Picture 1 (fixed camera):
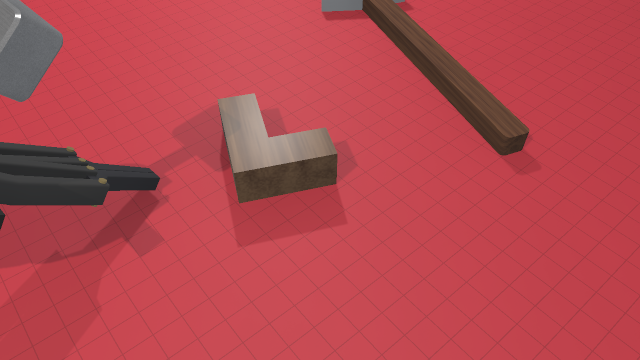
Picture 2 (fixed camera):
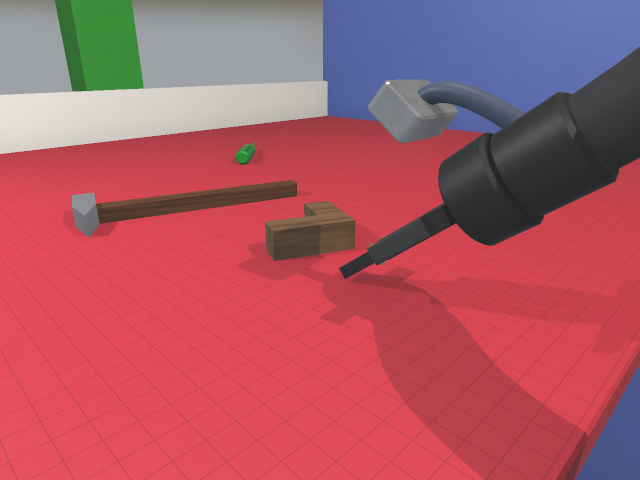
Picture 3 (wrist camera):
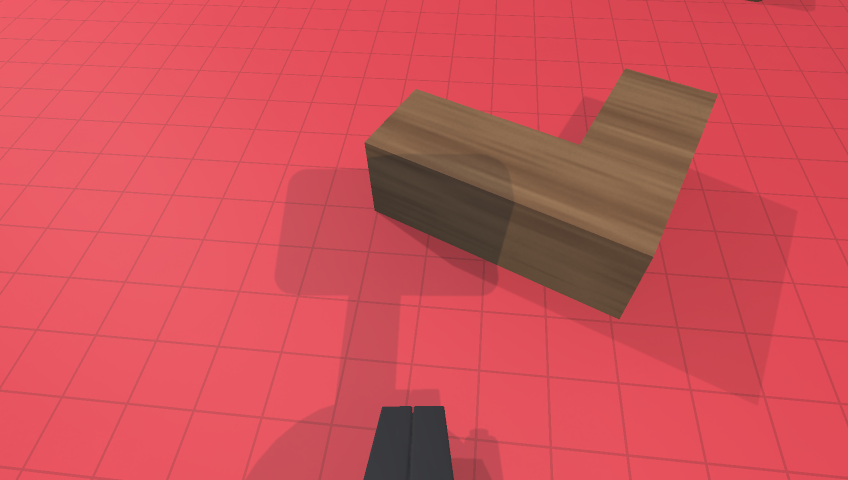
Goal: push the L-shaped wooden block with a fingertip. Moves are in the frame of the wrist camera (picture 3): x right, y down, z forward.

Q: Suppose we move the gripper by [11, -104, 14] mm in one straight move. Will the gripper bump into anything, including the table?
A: No.

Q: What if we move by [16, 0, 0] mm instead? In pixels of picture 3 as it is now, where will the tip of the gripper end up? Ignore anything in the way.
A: [481, 426]
